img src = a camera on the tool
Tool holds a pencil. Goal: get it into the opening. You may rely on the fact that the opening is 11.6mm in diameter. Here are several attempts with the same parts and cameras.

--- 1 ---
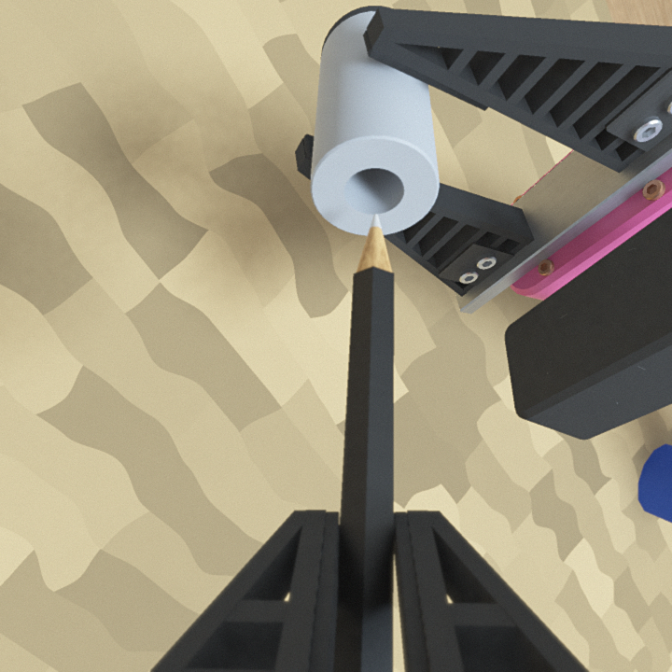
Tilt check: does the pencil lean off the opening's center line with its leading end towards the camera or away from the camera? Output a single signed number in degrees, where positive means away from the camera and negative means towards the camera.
-1
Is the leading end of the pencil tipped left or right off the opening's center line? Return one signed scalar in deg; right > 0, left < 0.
+2
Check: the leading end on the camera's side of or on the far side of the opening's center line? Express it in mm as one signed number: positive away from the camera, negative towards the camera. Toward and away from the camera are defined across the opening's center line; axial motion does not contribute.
-1
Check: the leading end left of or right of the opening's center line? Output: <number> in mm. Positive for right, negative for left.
0
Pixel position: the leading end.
(375, 215)

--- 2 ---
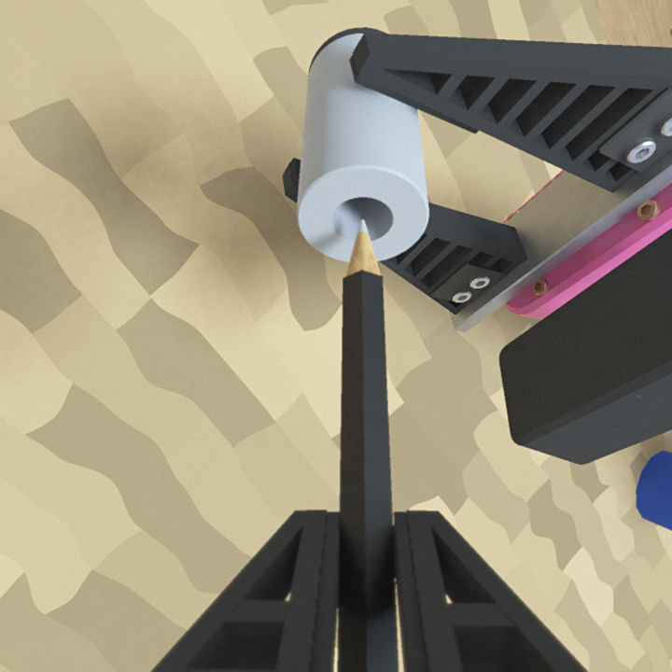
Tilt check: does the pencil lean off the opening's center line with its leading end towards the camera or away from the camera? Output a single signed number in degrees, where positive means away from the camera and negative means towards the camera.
0
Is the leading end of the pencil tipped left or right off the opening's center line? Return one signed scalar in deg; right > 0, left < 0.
0
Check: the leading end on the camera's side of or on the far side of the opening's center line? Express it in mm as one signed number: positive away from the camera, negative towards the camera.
0
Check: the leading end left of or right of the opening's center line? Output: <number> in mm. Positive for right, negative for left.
0
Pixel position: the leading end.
(362, 221)

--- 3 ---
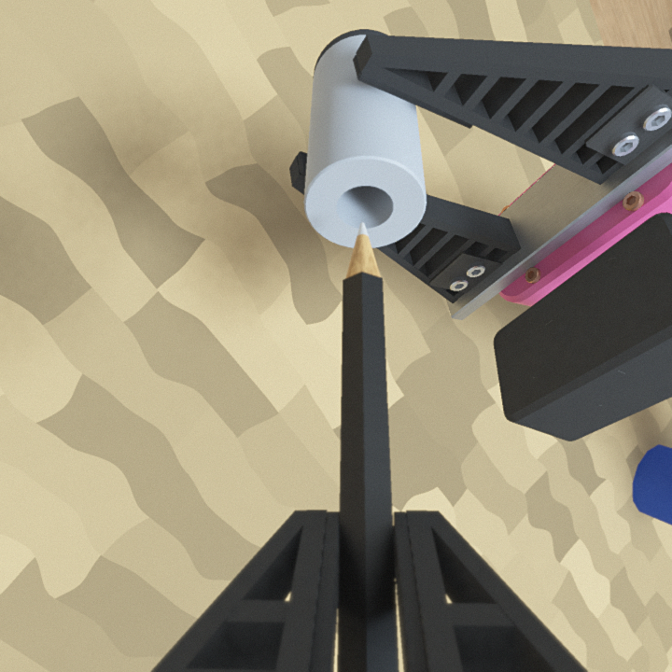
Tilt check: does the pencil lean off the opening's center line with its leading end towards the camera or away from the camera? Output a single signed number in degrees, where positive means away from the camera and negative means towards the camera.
+1
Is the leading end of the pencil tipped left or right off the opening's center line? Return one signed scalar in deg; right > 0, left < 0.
0
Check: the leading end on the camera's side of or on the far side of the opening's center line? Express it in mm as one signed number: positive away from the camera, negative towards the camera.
-4
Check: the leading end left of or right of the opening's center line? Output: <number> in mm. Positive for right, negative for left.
-1
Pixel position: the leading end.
(362, 224)

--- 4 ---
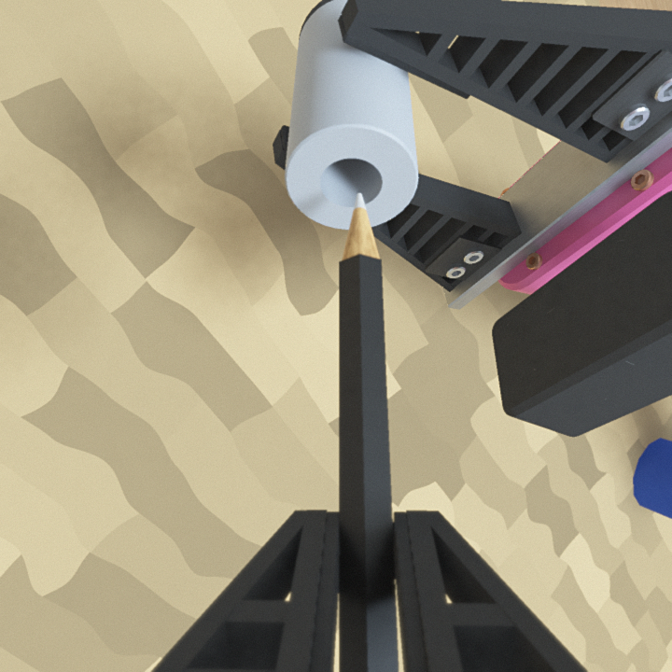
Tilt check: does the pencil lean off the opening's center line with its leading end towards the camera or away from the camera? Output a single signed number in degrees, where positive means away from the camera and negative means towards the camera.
-7
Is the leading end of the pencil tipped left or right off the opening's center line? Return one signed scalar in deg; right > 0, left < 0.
-1
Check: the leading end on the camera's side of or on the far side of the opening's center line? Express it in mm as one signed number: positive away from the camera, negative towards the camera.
-3
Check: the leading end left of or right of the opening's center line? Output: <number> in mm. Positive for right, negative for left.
+1
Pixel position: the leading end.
(359, 194)

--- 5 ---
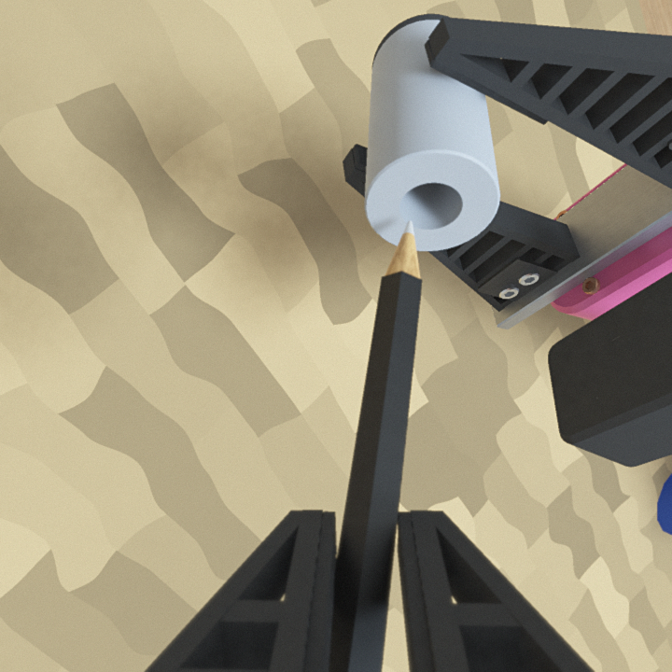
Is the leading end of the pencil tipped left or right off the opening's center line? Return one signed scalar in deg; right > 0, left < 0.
+6
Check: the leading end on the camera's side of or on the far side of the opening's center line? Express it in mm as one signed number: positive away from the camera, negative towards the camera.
+1
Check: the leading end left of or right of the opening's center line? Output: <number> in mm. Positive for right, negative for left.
-4
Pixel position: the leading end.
(409, 222)

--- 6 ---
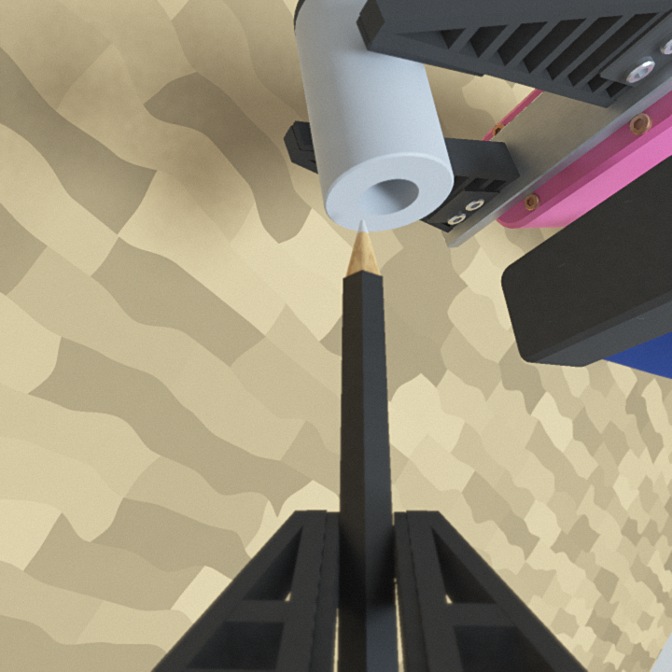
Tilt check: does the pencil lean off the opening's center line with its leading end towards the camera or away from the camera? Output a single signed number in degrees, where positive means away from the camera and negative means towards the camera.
+16
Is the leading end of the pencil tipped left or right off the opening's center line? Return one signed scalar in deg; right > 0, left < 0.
+7
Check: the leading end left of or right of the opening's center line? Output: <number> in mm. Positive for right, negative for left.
-6
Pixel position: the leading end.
(362, 221)

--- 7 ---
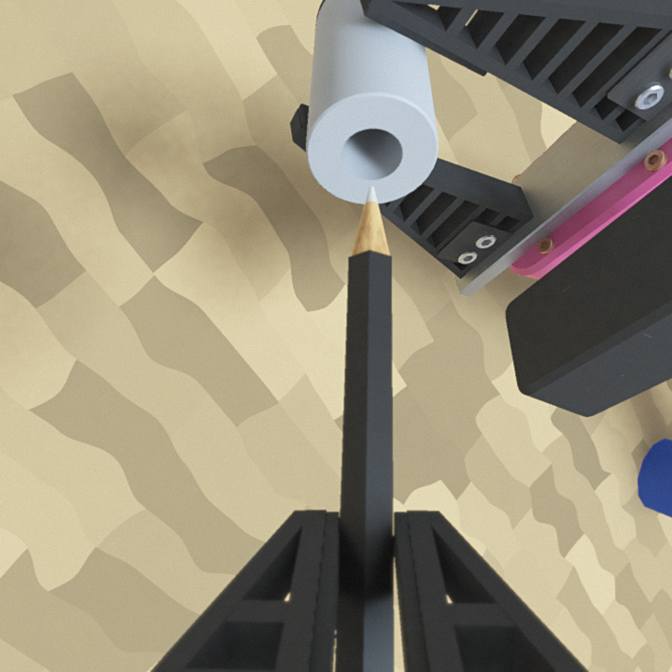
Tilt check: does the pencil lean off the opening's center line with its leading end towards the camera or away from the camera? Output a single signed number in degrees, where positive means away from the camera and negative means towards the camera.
-9
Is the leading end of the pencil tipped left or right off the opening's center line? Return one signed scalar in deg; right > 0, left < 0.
+2
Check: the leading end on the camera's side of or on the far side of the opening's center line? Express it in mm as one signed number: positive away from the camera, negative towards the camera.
-2
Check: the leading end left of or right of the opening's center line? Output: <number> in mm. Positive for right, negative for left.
0
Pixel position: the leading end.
(371, 187)

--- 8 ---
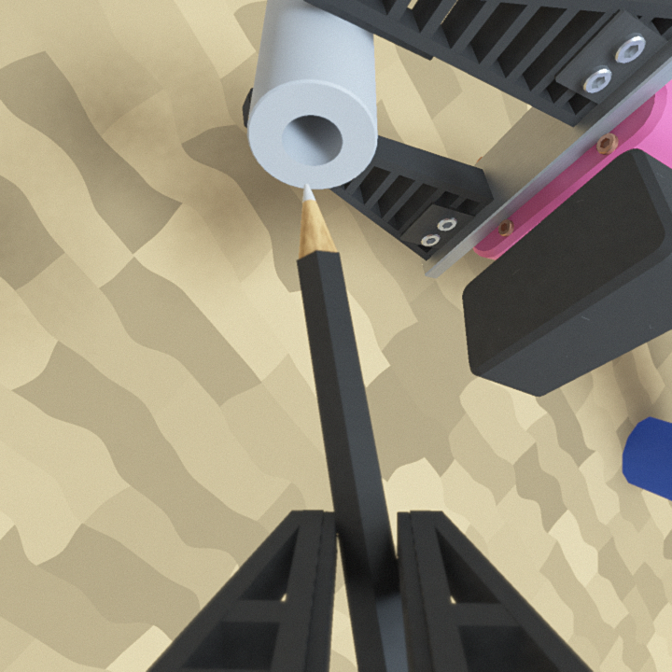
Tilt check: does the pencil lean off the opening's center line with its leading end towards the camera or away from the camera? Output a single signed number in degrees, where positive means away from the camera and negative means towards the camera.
-8
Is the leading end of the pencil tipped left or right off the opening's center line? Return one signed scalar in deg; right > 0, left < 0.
-11
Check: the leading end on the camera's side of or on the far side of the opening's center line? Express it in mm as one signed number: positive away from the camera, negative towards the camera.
-4
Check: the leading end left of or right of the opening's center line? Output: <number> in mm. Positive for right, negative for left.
-1
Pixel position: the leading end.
(306, 185)
